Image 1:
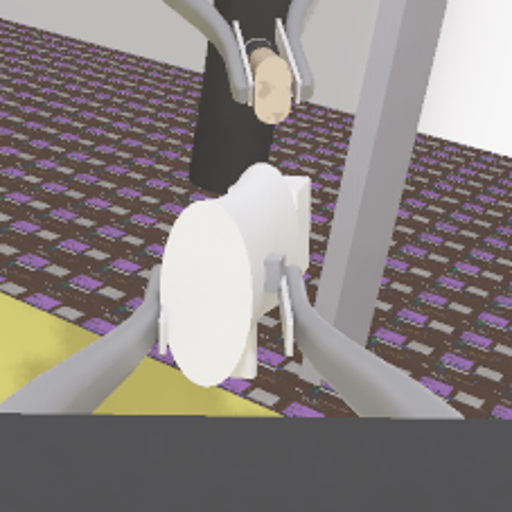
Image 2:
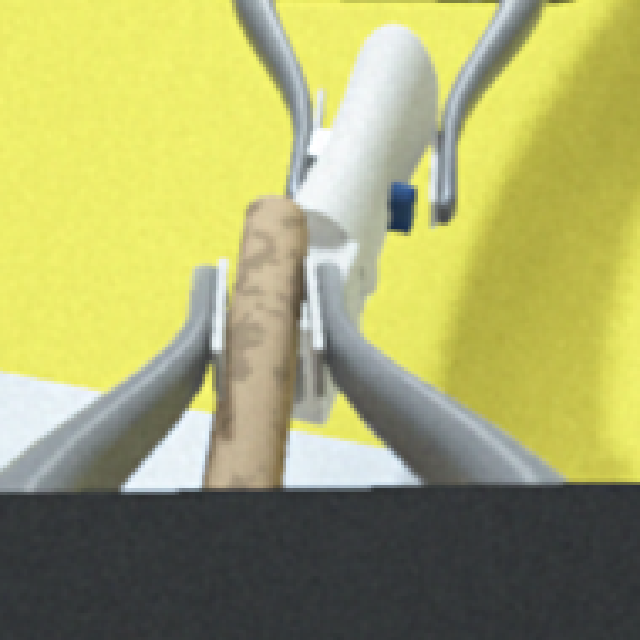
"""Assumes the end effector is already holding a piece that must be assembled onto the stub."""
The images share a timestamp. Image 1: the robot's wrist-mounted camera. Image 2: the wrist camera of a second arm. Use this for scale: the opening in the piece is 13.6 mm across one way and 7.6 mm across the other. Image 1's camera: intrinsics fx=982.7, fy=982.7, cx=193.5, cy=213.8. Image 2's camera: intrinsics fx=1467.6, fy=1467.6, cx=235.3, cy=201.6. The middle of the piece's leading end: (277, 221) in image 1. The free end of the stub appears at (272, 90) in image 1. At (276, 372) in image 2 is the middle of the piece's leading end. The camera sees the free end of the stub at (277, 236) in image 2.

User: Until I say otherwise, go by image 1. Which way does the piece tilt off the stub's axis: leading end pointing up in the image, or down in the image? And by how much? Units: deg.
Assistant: 1° down
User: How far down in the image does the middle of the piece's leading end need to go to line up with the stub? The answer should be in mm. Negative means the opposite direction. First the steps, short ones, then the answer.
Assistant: Leading end at (277, 221), stub at (272, 90)
Gap along the axis ≈ 1.7 mm
Pushed straight on, it lands at (277, 220)
Its miss has a component of 129.2 px down in the image
Scale that way ≈ 4.89 px/mm
Offset = 129.2 / 4.89 = 26.4 mm
Final answer: -26.4
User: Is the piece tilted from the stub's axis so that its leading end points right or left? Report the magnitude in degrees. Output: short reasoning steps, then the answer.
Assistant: Leading end at (277, 221)
50 mm back along its center line: (218, 282)
If it were straight, that would be at (294, 289)
The difference has a component of 76.1 px left
At about 6.48 px/mm, that's 76.1 / 6.48 = 11.7 mm
Its rear end leans asin(11.7 / 50) = 14° that way, so its leading end points right
Final answer: 14° right
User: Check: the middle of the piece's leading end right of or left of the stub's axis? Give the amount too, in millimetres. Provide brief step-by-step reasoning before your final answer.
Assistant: Leading end at (277, 221), stub at (272, 90)
Gap along the axis ≈ 1.7 mm
Pushed straight on, it lands at (277, 220)
Its miss has a component of 6.7 px right
Scale that way ≈ 4.94 px/mm
Offset = 6.7 / 4.94 = 1.4 mm
Final answer: 1.4 mm right
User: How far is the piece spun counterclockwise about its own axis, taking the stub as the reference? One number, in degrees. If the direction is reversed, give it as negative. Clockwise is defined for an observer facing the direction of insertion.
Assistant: 2
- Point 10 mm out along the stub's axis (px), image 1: (275, 94)
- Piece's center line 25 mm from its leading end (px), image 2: (333, 241)
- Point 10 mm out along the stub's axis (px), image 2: (284, 179)
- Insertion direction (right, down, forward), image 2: [-0.11, 0.68, -0.73]
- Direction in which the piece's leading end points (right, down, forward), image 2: [-0.34, 0.66, -0.67]
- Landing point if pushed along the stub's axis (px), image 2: (275, 382)
